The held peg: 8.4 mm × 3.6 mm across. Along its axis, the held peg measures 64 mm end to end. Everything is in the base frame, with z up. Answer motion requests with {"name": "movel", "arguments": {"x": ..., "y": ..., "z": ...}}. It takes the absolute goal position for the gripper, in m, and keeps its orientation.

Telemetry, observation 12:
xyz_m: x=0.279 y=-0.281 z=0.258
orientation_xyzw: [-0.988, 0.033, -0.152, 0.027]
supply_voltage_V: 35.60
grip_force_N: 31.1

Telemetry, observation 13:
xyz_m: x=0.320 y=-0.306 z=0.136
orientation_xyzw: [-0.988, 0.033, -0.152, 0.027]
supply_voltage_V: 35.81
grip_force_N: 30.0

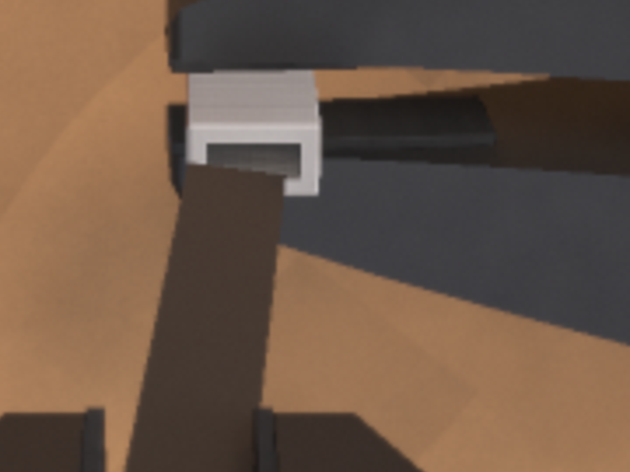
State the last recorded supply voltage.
35.81 V

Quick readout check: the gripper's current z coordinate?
0.136

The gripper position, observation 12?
x=0.279 y=-0.281 z=0.258

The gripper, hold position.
{"name": "movel", "arguments": {"x": 0.320, "y": -0.306, "z": 0.136}}
